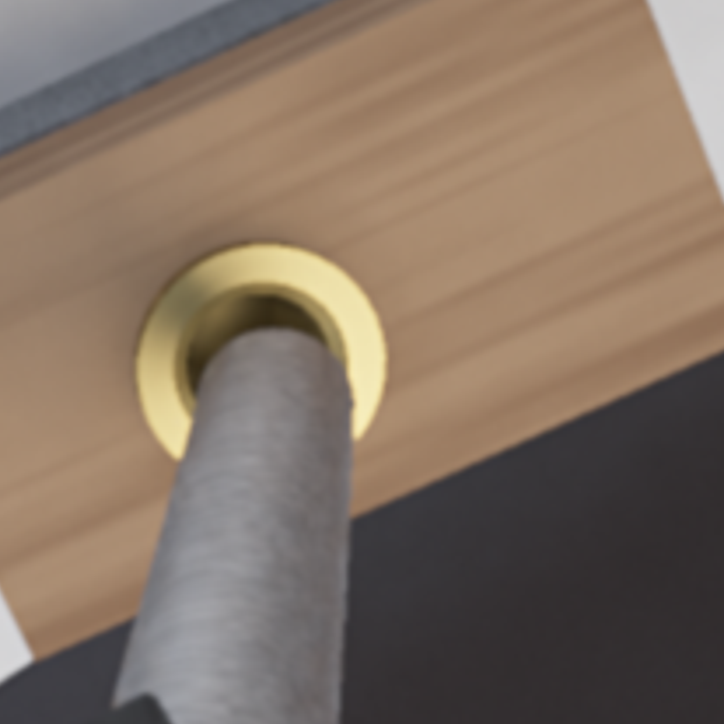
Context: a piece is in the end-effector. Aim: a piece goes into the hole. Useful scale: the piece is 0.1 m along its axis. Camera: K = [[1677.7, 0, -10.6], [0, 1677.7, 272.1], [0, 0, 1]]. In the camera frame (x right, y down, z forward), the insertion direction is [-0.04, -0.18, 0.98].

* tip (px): (276, 401)
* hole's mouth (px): (261, 368)
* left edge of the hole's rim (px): (187, 368)
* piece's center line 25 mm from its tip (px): (260, 499)
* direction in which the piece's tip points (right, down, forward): [0.22, -0.33, 0.92]
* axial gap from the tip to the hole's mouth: 19.3 mm
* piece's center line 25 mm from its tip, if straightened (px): (326, 464)
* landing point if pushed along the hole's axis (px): (246, 363)

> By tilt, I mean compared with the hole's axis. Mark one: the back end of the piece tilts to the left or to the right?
left

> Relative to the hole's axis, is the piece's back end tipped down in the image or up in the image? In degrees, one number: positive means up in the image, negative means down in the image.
-9

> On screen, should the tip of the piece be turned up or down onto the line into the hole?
down
